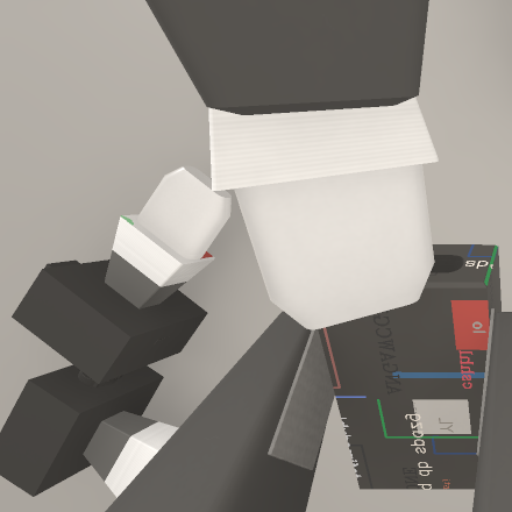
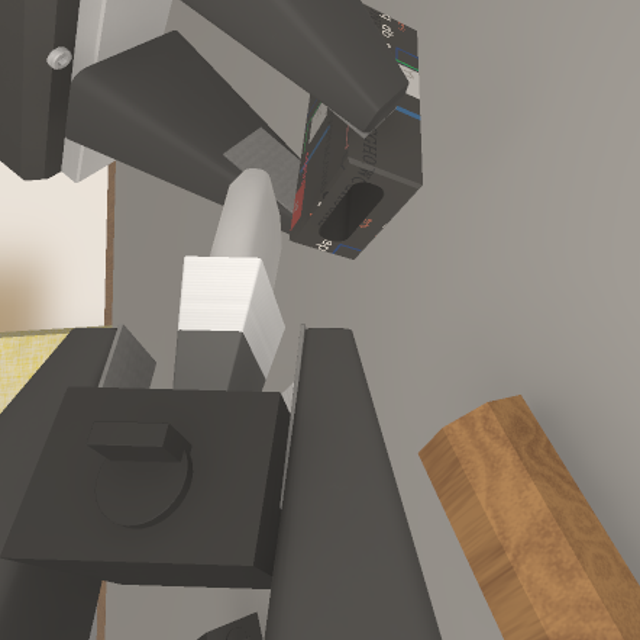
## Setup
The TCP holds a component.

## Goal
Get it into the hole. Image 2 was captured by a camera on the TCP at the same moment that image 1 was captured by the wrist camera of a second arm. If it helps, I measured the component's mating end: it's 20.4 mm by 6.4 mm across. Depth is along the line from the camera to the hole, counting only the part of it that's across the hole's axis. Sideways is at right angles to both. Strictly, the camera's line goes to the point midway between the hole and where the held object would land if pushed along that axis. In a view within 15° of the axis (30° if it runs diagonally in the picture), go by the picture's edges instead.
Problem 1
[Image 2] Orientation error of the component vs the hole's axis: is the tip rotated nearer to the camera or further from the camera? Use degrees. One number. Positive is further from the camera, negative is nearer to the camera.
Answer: 0

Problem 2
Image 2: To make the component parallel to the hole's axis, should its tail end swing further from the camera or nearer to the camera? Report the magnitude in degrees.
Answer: 0°

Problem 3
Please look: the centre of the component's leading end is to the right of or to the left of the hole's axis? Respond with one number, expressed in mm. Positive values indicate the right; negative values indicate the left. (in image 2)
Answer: -16.9

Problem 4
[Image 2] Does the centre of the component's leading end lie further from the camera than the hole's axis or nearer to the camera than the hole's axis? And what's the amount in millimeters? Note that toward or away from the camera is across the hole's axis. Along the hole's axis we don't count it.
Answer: nearer, 5.3 mm

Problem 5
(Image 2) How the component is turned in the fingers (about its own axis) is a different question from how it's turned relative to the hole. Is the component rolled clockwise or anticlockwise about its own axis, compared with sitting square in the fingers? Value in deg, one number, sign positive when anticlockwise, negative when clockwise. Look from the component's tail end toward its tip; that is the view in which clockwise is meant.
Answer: 0

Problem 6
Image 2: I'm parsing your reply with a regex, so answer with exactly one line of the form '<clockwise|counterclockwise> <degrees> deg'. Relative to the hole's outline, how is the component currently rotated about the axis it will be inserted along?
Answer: counterclockwise 29 deg

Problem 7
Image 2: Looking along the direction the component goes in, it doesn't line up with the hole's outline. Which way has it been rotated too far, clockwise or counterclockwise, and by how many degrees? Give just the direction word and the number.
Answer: counterclockwise 29

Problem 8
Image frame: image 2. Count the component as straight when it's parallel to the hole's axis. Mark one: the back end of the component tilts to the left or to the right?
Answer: left

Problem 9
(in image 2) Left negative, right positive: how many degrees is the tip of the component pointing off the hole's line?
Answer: 2°
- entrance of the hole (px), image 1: (405, 263)
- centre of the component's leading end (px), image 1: (364, 307)
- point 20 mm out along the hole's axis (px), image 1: (388, 153)
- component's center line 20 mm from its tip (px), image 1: (334, 169)
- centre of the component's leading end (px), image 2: (262, 196)
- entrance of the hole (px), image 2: (349, 213)
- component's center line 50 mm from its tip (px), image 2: (194, 491)
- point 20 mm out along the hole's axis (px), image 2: (344, 302)
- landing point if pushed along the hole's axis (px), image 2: (264, 185)
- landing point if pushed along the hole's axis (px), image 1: (367, 322)
